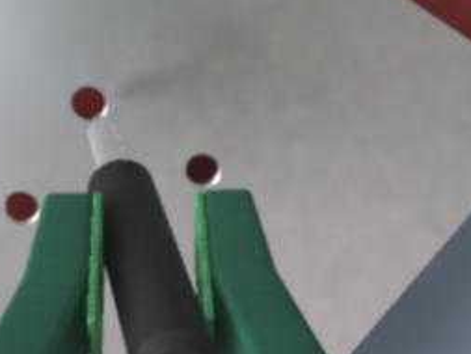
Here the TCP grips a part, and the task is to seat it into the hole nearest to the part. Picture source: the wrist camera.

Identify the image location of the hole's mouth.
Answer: (88, 104)
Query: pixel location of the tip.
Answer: (97, 114)
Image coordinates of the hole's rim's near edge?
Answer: (90, 88)
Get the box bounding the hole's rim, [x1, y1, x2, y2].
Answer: [71, 88, 105, 120]
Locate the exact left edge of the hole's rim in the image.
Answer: (71, 102)
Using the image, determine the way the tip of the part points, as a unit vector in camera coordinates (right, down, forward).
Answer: [-0.17, -0.49, 0.86]
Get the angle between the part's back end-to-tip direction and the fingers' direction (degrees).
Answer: 12°
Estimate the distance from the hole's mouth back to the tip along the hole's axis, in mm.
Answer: 7 mm
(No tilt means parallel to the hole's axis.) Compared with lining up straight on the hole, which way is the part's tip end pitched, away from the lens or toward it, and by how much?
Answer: Toward the lens, 2°
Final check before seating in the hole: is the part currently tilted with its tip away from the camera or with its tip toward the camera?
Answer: It is tilted with its tip 2° toward the camera.
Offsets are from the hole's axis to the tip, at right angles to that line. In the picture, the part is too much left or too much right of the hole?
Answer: Too much right
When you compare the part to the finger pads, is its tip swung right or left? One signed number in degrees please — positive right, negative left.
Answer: -9
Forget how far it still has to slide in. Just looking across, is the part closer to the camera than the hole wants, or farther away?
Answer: closer
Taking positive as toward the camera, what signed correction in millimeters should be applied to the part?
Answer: -1 mm
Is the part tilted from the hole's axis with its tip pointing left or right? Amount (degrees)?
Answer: left, 10°
